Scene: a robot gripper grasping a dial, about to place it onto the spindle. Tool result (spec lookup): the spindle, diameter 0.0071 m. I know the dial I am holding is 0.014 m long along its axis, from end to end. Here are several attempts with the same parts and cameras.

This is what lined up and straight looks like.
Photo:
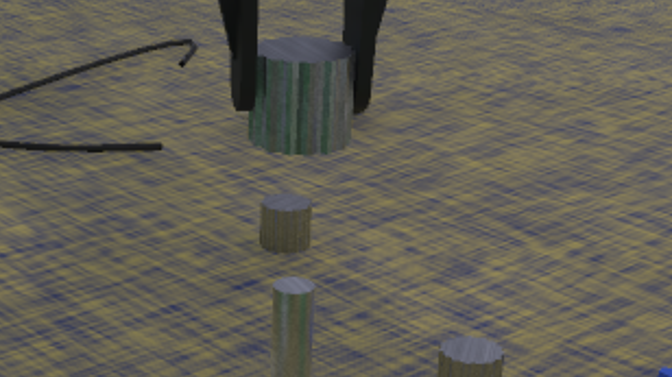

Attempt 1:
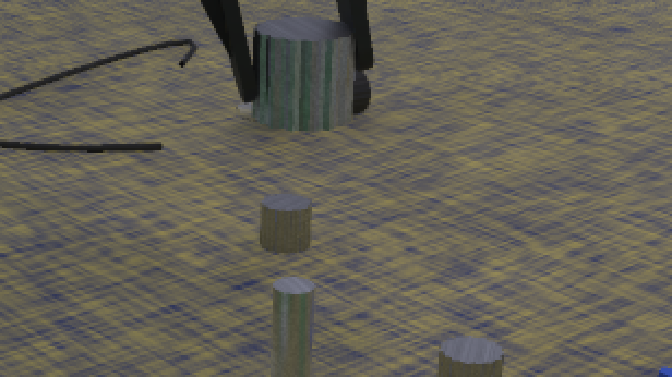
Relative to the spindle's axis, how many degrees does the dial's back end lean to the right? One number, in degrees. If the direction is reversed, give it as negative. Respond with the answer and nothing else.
0

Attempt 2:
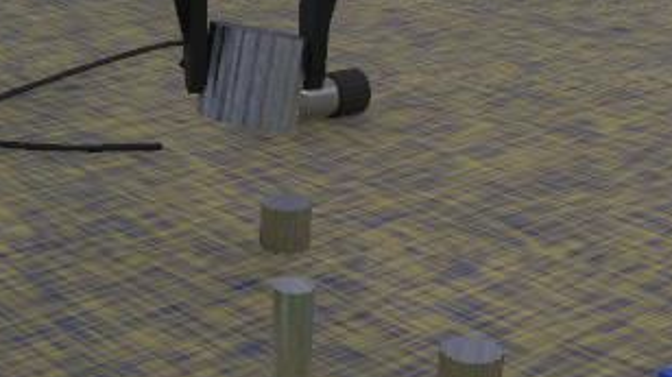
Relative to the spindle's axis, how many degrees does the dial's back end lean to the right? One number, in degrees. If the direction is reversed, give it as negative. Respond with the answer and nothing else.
9

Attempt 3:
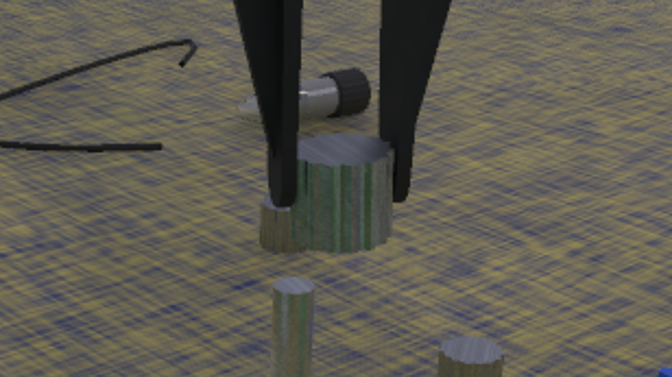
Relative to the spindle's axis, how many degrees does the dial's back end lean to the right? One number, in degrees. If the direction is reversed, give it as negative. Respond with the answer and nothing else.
-3

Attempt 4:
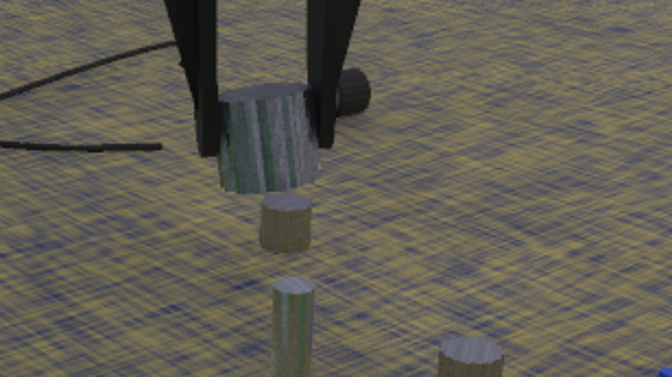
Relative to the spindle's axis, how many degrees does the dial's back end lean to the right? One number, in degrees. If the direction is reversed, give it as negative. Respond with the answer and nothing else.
-8

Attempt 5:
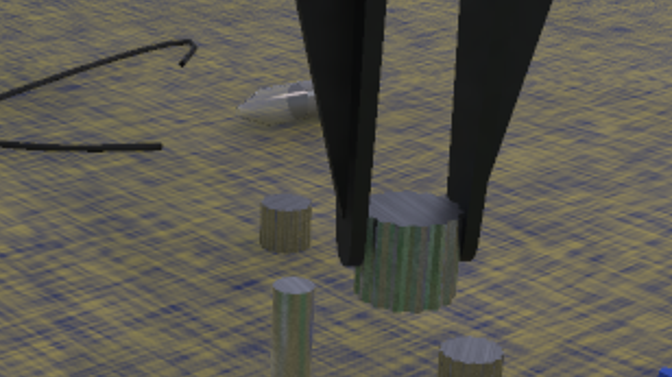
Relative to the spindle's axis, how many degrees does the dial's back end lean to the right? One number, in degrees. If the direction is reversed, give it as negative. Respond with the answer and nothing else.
0

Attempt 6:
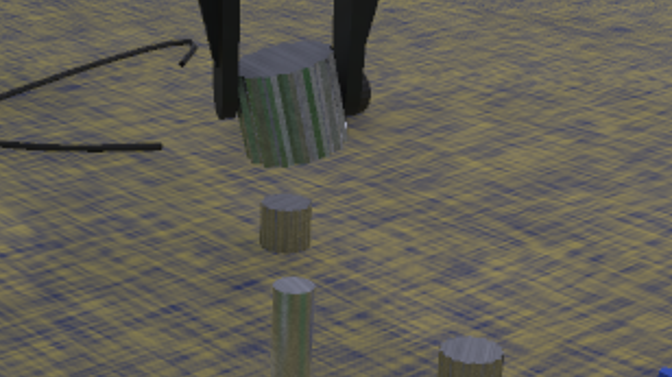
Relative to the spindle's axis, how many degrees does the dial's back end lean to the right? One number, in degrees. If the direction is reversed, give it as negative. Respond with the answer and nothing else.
-13

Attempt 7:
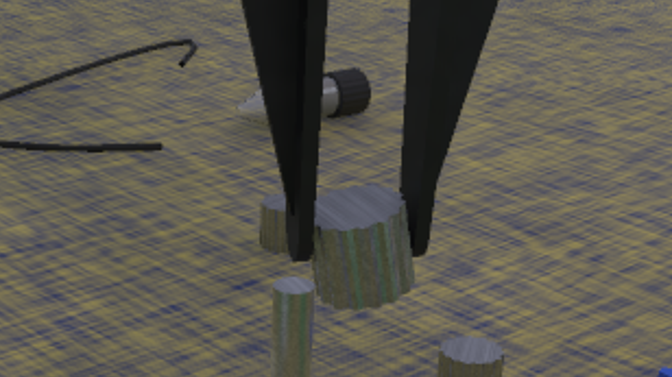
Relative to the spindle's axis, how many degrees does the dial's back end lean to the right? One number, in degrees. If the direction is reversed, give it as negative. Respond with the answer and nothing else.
-11
